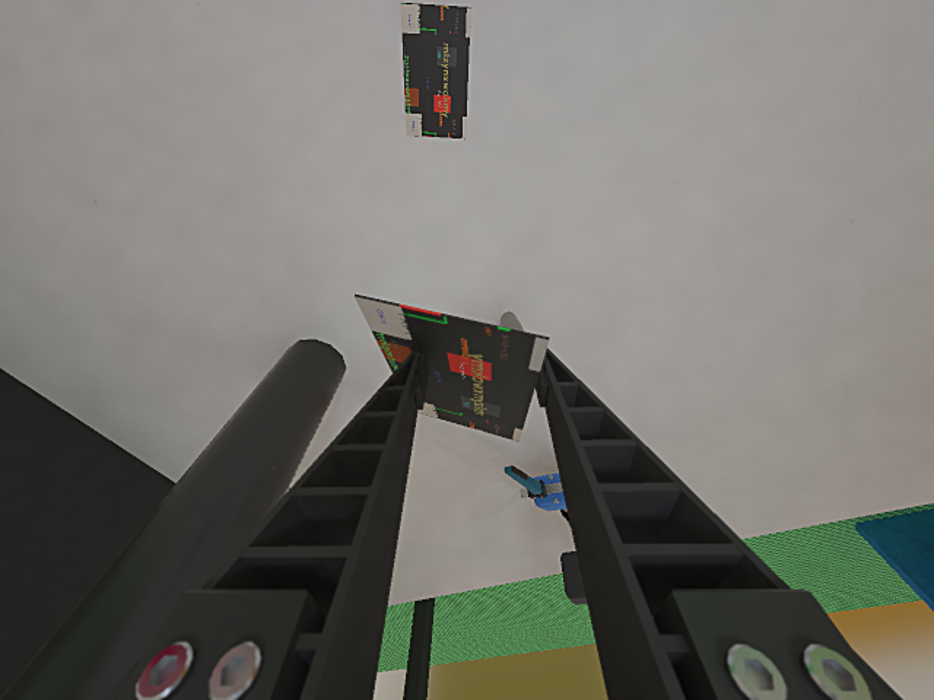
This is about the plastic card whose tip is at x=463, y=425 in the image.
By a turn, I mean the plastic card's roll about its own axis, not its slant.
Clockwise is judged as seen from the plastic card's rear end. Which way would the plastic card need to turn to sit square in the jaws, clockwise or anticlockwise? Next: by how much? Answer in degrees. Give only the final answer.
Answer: Anticlockwise, 18°
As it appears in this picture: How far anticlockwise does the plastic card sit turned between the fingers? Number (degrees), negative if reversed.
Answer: -18
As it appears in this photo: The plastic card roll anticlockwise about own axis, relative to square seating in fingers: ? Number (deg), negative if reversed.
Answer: -18
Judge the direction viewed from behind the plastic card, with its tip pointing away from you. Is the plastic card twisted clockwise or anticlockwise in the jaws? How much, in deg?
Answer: Clockwise, 18°
